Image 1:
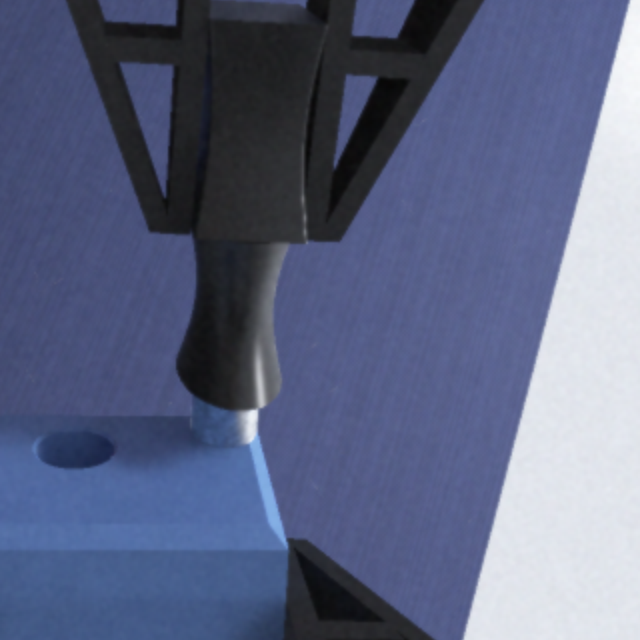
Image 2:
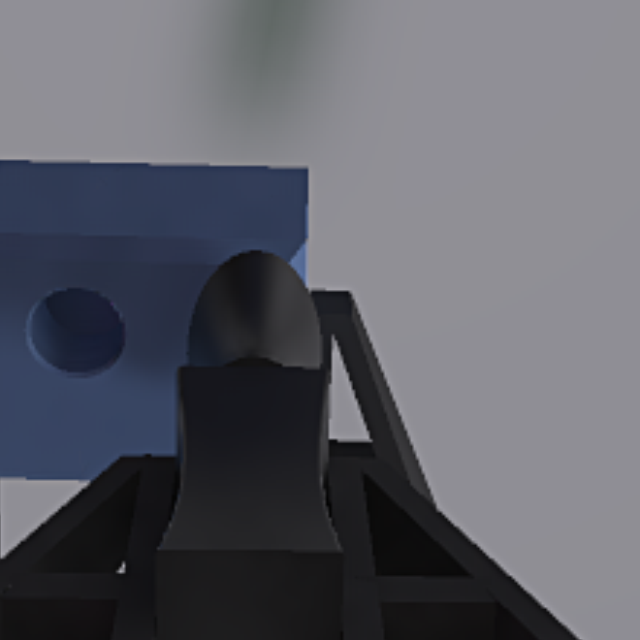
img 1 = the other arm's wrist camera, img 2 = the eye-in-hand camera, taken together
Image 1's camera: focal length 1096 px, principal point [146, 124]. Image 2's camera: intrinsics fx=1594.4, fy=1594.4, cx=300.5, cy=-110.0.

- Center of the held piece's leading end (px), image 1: [222, 431]
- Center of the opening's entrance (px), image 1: [75, 446]
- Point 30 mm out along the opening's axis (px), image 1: [78, 129]
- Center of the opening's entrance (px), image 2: [75, 332]
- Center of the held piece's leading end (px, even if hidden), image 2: [255, 312]
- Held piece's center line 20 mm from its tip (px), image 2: [252, 460]
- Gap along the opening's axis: 0.4 mm
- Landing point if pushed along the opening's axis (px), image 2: [255, 310]
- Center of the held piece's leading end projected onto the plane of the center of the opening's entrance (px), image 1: [222, 435]
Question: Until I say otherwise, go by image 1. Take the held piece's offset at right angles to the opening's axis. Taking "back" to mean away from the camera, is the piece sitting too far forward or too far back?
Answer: too far back
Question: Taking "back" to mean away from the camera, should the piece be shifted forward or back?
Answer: forward
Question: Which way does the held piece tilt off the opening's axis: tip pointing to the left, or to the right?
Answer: Left
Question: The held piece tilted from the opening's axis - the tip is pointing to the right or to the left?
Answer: Left
